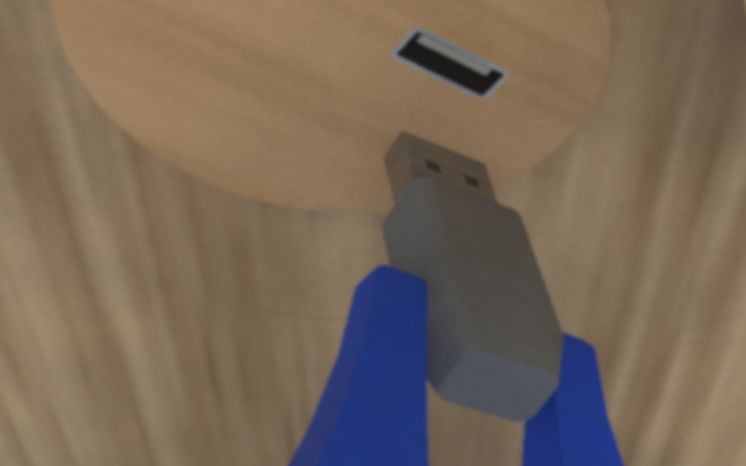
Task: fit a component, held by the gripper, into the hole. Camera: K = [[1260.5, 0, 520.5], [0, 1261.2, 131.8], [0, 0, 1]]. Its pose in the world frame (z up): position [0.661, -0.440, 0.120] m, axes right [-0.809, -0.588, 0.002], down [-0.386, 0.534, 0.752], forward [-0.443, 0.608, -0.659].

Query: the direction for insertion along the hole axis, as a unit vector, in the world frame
[0.00, 0.00, -1.00]
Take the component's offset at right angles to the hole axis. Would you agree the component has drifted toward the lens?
No
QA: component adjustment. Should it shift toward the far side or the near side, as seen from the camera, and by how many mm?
Near side, 10.4 mm
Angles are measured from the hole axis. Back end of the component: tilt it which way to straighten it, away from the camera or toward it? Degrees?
Away from the camera, 15°
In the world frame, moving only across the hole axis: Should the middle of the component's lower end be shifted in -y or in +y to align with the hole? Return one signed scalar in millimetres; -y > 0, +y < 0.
9.6
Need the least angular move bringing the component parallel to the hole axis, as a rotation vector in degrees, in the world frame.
[-19, 2, 0]
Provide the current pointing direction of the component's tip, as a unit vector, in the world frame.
[0.04, 0.32, -0.95]
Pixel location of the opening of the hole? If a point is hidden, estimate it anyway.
(450, 64)
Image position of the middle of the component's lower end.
(434, 160)
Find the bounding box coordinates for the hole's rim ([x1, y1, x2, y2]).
[395, 30, 505, 96]
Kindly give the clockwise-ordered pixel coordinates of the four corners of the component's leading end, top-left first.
(401, 128), (485, 162), (466, 190), (382, 157)
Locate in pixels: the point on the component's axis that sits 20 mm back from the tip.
(464, 267)
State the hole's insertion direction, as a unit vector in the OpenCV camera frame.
[0.00, -0.75, 0.66]
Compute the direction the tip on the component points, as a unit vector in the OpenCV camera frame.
[-0.22, -0.56, 0.80]
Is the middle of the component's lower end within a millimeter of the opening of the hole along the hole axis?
No
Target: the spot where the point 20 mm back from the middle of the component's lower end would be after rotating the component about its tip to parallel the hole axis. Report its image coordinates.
(426, 299)
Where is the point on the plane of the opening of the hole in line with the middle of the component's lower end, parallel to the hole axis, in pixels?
(436, 122)
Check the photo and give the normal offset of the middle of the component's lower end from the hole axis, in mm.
10.5
